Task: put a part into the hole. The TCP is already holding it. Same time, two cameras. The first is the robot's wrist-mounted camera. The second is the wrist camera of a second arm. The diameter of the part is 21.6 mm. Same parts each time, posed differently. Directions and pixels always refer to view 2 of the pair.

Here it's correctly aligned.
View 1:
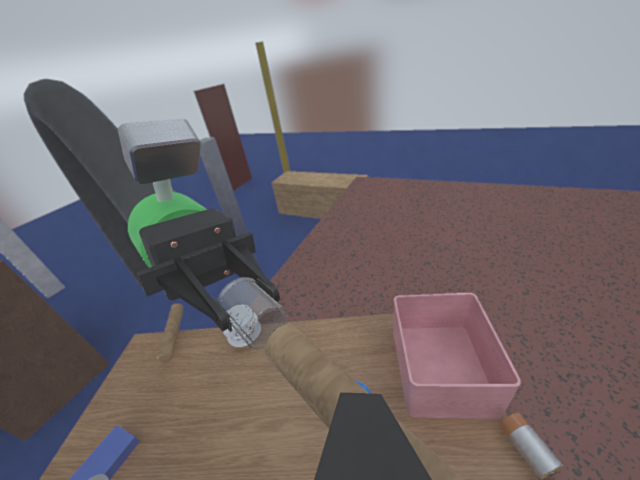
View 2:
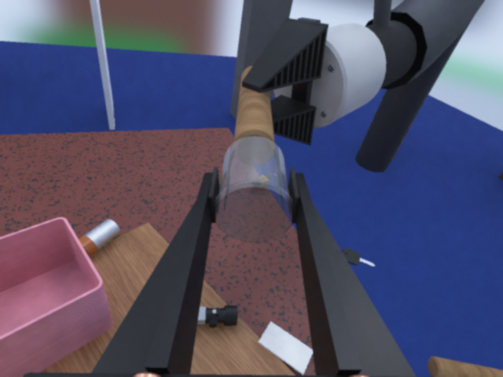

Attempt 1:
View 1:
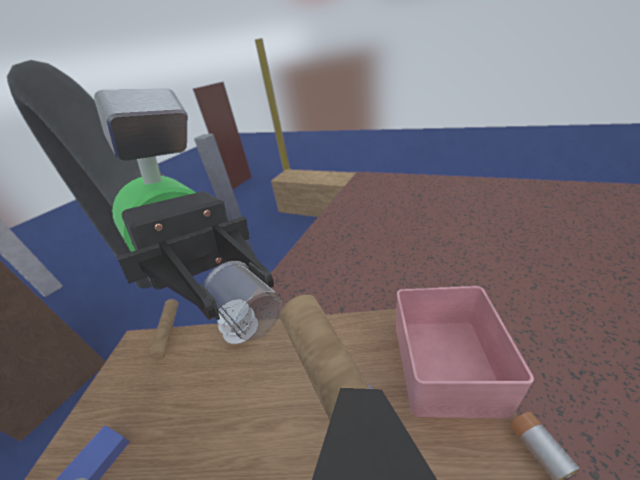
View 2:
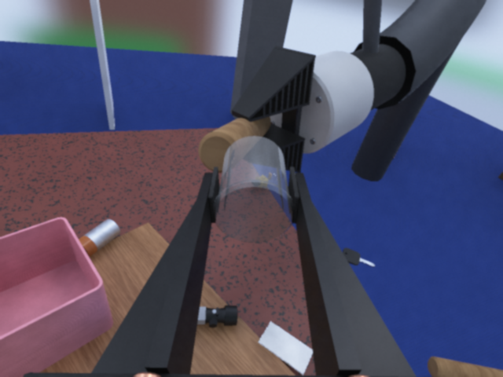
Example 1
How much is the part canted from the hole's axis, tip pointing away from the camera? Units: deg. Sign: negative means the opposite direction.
-16.0
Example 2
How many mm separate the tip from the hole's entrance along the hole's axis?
7 mm

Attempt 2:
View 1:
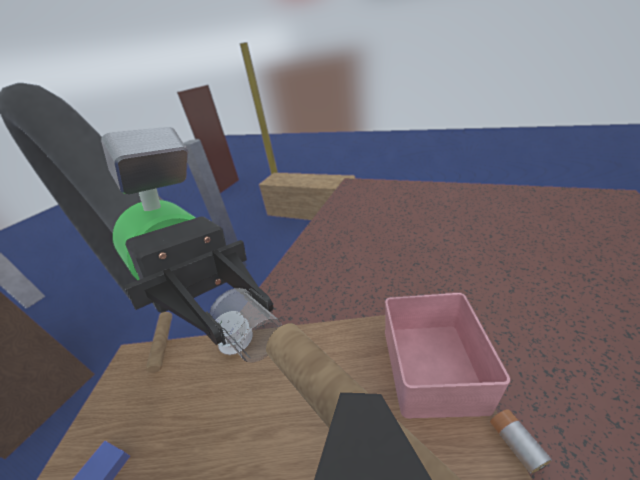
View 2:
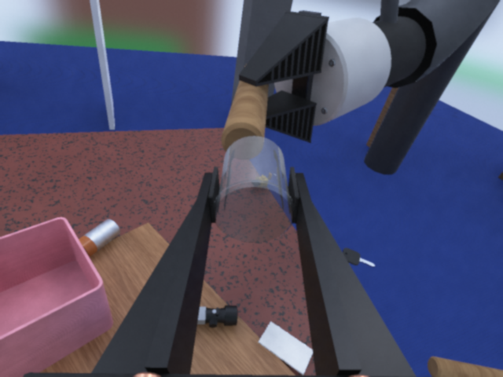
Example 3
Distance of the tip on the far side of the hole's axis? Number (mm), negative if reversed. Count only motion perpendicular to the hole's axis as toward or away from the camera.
-4
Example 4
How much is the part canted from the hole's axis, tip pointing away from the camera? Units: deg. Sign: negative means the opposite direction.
0.3
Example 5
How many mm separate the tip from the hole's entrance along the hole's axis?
10 mm
